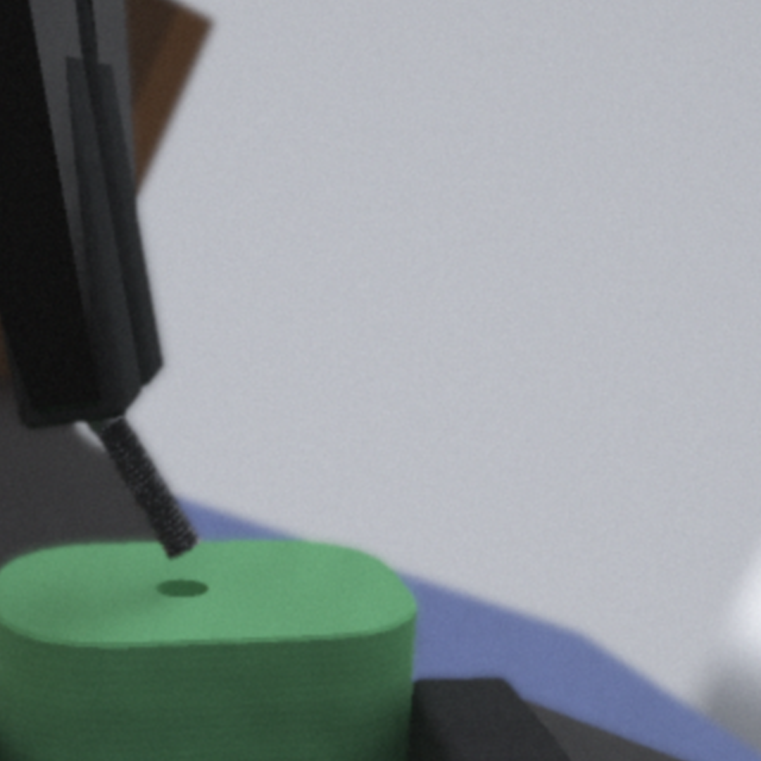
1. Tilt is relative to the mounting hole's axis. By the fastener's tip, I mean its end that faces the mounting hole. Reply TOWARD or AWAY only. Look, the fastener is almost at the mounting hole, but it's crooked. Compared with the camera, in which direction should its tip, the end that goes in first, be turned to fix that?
AWAY

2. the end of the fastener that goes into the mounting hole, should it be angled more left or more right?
left

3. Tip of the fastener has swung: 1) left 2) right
2

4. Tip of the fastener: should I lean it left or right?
Left.

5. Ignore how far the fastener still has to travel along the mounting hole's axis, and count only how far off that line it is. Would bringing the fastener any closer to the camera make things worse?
No

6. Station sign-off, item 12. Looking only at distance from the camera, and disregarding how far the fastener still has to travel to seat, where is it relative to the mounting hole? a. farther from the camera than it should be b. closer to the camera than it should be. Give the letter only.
a
